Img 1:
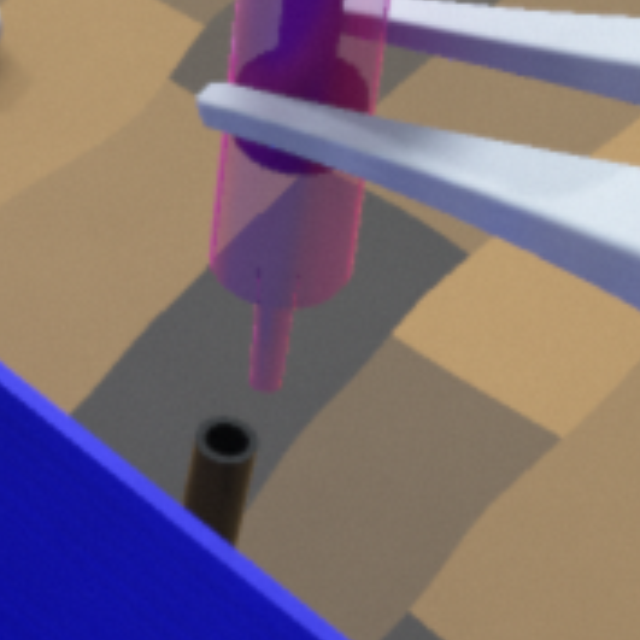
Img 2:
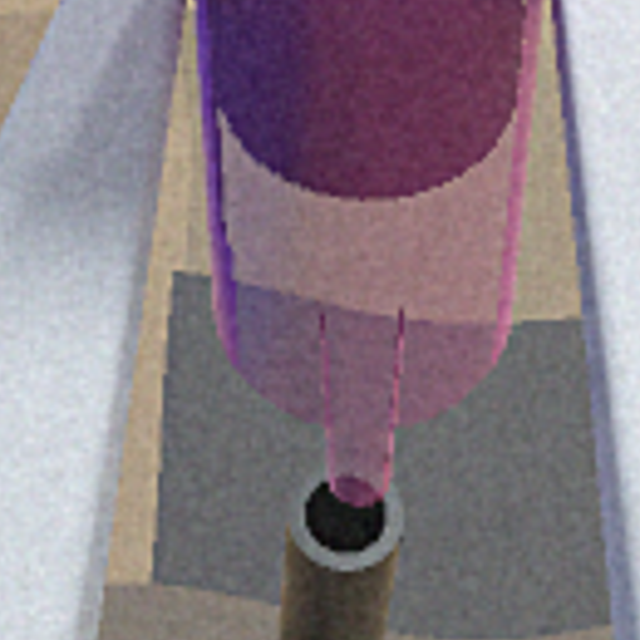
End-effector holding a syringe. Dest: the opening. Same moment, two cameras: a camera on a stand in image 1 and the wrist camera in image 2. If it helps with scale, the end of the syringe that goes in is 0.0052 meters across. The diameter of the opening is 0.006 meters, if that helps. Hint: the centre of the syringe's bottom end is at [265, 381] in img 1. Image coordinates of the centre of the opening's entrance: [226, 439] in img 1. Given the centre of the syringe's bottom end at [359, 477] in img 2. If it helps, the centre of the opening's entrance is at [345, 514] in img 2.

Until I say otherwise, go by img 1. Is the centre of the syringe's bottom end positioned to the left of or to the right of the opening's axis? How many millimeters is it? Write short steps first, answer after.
Lower end at [265, 381], opening at [226, 439]
Gap along the axis ≈ 13.7 mm
Pushed straight in, it lands at [250, 453]
Its miss has a component of 25.4 px to the right
Scale that way ≈ 7.66 px/mm
Offset = 25.4 / 7.66 = 3.3 mm
Final answer: Right, 3.3 mm

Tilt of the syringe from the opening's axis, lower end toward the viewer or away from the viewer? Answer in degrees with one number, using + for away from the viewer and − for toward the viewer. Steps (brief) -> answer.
If it were straight, the syringe would be seen about 44° from end-on
It's seen about 43° from end-on
Its rear end leans 44 - 43 = 1° toward the viewer, so its lower end points away from the viewer
Final answer: 1

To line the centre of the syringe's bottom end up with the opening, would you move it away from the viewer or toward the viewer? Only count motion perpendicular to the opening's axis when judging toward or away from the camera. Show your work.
Img 1: lower end at [265, 381], opening at [226, 439]
Img 2: lower end at [359, 477], opening at [345, 514]
Let g be the gap along the axis, d the offset away from img 1's camera, and s the offset to the right in img 1
s ≈ 3.3 mm
In img 1 it looks 8.4 mm out along the axis: 0.69 g + 0.72 d = 8.4
In img 2 it looks 0.6 mm across the axis (right is positive): 0.83 d + 0.56 s = 0.6
Solving: g = 13.7 mm, d = -1.5 mm
Final answer: Away

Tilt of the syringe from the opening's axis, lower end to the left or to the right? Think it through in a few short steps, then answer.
Lower end at [265, 381]
50 mm back along its center line: [300, 99]
If it were straight, that would be at [326, 96]
The difference has a component of 24.2 px to the left
At about 8.32 px/mm, that's 24.2 / 8.32 = 2.9 mm
Its rear end leans asin(2.9 / 50) = 3° that way, so its lower end points to the right
Final answer: Right
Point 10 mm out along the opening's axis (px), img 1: [237, 387]
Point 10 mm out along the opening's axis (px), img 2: [353, 451]
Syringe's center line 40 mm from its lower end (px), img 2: [366, 128]
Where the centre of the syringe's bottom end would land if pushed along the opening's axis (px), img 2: [348, 562]

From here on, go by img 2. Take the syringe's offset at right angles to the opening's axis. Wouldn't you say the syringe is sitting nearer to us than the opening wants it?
Yes

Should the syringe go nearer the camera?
No
